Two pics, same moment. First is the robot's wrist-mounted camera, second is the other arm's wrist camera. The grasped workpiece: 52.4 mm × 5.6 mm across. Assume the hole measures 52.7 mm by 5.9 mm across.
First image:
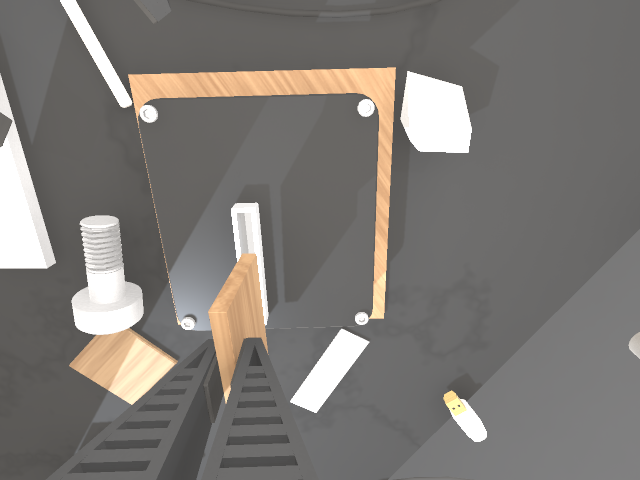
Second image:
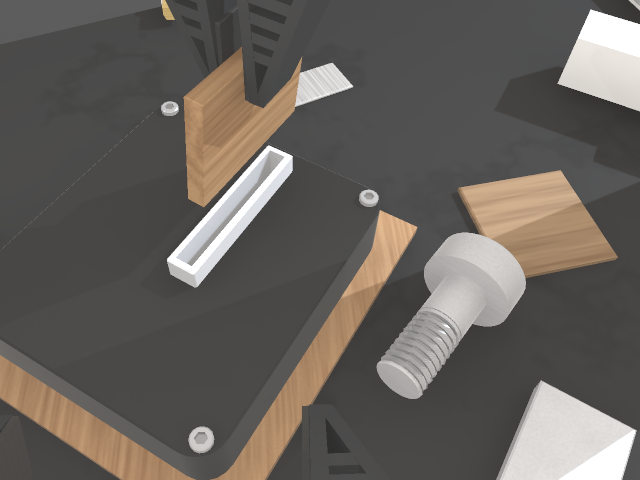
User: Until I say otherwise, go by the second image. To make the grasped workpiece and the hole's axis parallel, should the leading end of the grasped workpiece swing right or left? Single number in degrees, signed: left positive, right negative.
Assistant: -5
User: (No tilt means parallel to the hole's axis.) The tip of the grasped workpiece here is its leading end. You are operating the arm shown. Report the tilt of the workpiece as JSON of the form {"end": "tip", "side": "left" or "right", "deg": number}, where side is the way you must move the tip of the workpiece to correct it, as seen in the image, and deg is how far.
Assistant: {"end": "tip", "side": "right", "deg": 5}
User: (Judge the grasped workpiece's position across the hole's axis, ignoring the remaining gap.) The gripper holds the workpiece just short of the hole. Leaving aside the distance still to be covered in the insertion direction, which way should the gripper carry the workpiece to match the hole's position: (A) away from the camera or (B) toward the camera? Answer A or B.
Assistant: B
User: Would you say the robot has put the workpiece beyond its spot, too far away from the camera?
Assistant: Yes
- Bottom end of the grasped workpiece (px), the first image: (256, 309)
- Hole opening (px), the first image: (249, 271)
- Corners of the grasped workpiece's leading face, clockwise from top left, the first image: (242, 253), (256, 253), (268, 357), (256, 357)
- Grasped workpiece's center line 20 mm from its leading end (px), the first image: (244, 340)
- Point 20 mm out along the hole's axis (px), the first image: (240, 294)
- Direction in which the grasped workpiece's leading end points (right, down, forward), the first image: [0.06, -0.41, 0.91]
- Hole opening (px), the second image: (233, 203)
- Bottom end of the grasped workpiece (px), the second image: (245, 152)
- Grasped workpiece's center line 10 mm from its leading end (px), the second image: (246, 128)
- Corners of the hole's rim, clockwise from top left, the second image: (270, 150), (284, 156), (191, 266), (175, 257)
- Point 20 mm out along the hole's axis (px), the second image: (229, 160)
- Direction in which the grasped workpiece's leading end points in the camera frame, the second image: [-0.13, 0.59, 0.80]
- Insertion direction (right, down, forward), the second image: [-0.03, 0.60, 0.80]
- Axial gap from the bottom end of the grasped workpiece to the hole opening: 10.7 mm
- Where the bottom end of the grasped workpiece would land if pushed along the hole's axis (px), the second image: (246, 174)
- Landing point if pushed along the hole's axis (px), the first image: (260, 296)
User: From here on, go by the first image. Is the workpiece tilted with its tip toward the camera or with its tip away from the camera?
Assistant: It's tilted 4° with its tip toward the camera.
